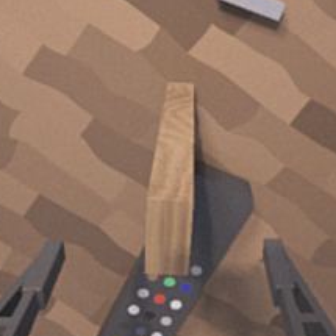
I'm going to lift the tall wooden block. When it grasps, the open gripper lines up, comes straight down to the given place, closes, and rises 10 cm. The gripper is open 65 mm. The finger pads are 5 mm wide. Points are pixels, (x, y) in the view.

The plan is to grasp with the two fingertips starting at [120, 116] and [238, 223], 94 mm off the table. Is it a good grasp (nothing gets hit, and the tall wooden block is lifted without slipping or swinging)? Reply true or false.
false
